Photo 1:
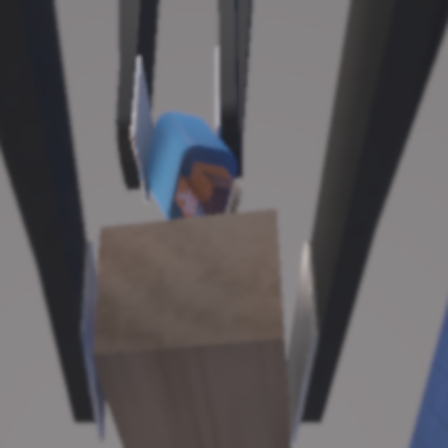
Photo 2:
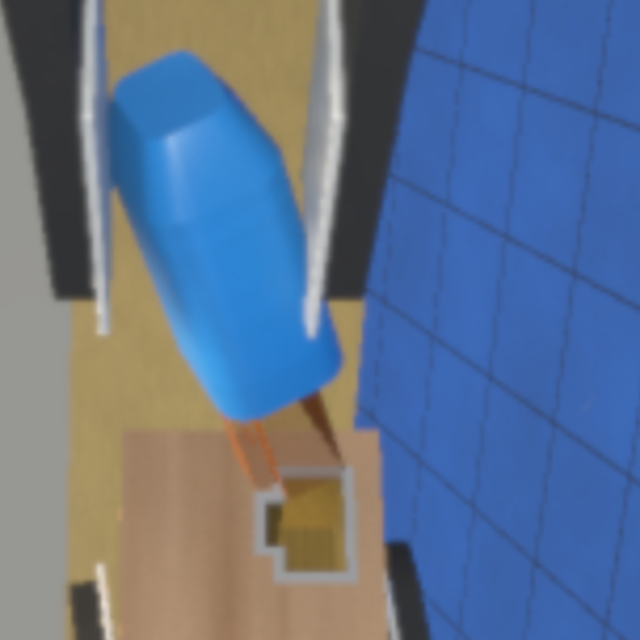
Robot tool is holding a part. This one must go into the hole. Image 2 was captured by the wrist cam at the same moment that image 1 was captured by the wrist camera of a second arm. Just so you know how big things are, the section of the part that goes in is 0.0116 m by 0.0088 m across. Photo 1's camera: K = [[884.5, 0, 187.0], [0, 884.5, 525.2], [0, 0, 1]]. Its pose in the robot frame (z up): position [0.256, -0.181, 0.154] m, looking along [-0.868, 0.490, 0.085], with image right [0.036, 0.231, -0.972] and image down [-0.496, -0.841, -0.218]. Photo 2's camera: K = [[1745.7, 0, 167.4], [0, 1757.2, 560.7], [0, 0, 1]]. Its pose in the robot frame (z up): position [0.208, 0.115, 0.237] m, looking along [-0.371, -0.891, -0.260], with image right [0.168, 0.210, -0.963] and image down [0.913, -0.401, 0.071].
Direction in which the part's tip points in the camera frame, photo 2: [0.29, 0.62, 0.73]

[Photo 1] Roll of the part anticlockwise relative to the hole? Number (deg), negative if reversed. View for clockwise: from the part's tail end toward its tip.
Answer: 25

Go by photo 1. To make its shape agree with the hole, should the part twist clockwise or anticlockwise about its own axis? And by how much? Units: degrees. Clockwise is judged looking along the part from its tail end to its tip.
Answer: Clockwise, 25°

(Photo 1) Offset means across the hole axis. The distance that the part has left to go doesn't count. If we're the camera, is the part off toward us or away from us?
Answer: toward us

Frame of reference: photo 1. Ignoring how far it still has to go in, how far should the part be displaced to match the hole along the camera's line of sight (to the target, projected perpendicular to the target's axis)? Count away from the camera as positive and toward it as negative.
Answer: +1.0 mm
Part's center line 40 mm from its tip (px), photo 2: (187, 149)
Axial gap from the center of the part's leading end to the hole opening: 21.4 mm
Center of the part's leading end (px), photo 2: (295, 453)
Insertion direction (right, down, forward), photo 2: [0.01, 0.38, 0.93]

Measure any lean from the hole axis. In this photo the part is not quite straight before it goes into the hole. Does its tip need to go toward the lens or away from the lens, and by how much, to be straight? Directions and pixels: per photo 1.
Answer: Away from the lens, 19°

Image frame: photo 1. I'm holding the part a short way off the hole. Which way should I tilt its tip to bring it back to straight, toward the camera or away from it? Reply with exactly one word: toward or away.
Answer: away
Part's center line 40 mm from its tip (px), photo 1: (176, 154)
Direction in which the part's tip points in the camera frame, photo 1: [0.23, 0.63, -0.74]

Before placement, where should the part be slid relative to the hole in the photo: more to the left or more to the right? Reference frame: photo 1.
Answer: It should be slid more to the right.

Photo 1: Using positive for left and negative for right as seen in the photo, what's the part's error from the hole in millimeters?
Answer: +3.6 mm
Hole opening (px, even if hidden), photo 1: (240, 299)
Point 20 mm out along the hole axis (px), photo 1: (238, 225)
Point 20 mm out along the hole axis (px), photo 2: (327, 448)
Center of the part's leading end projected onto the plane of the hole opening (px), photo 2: (284, 534)
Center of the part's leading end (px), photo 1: (220, 217)
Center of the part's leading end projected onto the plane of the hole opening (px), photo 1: (221, 296)

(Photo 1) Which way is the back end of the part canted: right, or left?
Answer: It's canted left.

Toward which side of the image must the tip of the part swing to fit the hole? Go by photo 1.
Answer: Left
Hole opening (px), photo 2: (314, 524)

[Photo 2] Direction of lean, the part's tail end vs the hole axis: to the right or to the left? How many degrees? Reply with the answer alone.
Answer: Left, 19°

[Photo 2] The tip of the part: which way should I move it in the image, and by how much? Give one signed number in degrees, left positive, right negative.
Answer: 19°
